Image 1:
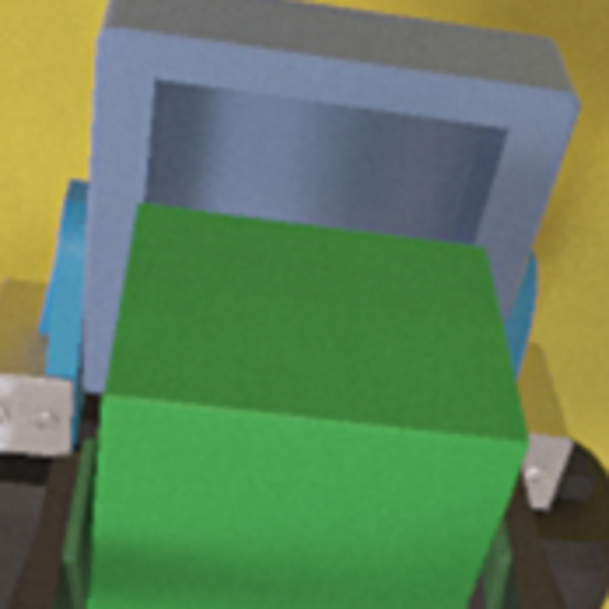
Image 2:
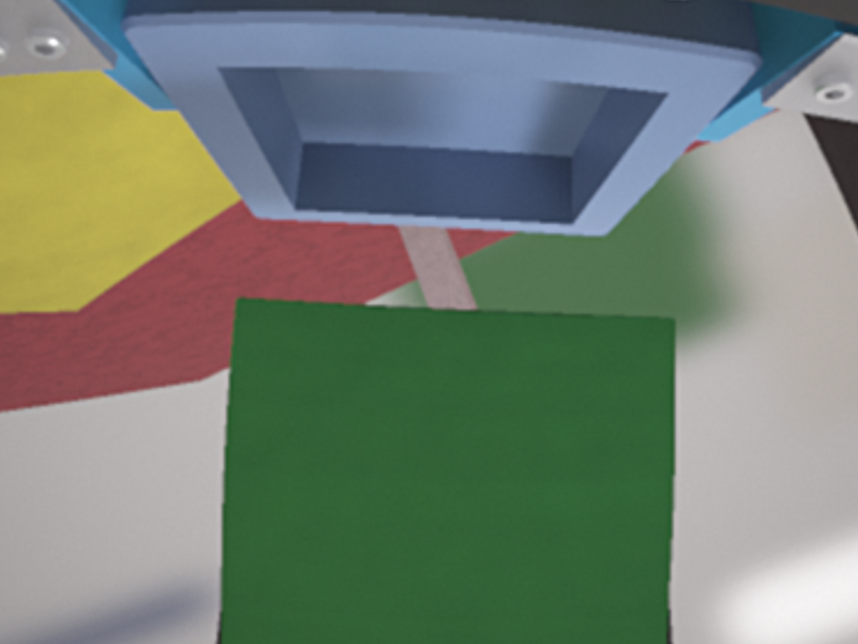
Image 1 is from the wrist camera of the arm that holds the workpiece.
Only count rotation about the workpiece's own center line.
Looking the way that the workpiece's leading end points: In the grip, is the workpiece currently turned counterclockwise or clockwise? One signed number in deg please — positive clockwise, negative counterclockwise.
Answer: 9
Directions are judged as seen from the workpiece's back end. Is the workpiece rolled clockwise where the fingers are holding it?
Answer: Yes
